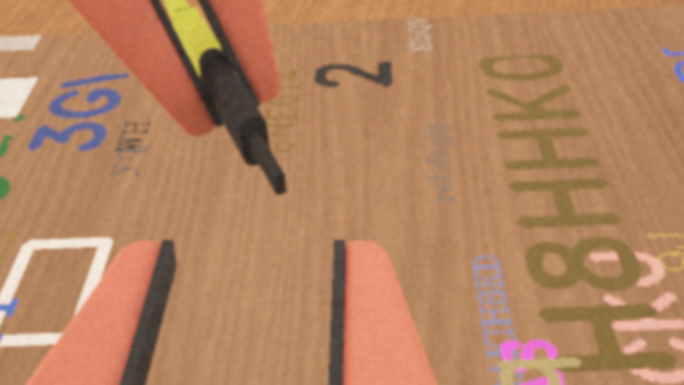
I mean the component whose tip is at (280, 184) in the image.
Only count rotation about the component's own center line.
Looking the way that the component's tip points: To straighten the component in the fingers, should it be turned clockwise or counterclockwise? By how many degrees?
14.4° clockwise
